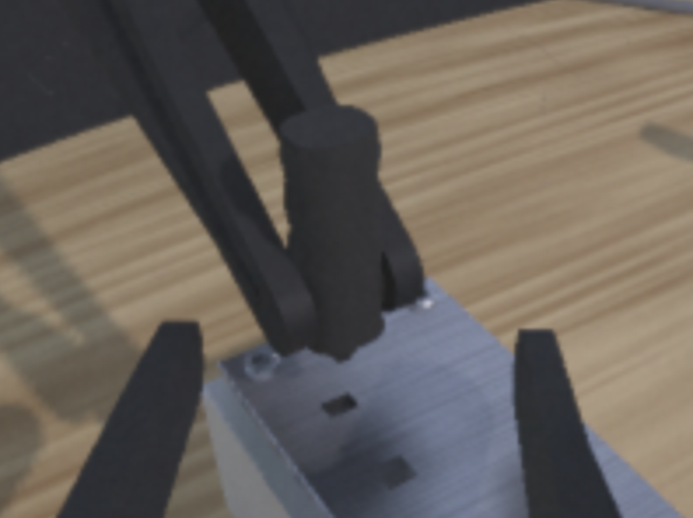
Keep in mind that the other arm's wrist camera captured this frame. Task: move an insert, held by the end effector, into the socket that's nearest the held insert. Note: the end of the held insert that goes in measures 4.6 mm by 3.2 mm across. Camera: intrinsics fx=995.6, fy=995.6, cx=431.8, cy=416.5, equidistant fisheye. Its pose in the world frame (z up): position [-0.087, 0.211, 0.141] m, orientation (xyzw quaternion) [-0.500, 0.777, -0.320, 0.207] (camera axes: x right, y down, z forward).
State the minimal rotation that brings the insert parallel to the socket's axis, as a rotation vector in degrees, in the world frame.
[-1, 0, 0]
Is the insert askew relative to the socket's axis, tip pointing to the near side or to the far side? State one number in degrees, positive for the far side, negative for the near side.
0
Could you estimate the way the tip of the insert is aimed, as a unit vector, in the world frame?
[0.01, 0.01, -1.00]
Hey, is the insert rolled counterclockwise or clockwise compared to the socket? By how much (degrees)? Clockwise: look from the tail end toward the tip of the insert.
Can't tell exactly from this view: somewhere between 5° clockwise and 34° counterclockwise. I'd look again from closer, or from another side.
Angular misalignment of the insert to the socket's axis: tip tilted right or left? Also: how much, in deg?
1° left
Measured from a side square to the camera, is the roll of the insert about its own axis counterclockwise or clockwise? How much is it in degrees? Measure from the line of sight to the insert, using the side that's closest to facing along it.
Hard to tell from this view: somewhere between 7° counterclockwise and 45° counterclockwise. I'd look again from closer, or from another side.
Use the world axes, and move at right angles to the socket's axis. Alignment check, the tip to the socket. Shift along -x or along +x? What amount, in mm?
1.1 mm -x
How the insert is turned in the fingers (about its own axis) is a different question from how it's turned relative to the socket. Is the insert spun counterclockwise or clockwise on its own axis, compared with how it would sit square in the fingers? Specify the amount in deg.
Unclear from this view: probably between 10° clockwise and 29° counterclockwise. I'd look again from closer, or from another side.
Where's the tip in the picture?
(342, 359)
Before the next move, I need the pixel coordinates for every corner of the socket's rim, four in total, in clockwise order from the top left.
(319, 404), (348, 392), (359, 405), (330, 418)
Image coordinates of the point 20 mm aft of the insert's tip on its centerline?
(335, 247)
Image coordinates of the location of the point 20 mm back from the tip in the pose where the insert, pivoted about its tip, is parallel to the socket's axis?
(333, 247)
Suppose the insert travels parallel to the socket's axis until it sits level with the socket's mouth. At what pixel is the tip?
(345, 398)
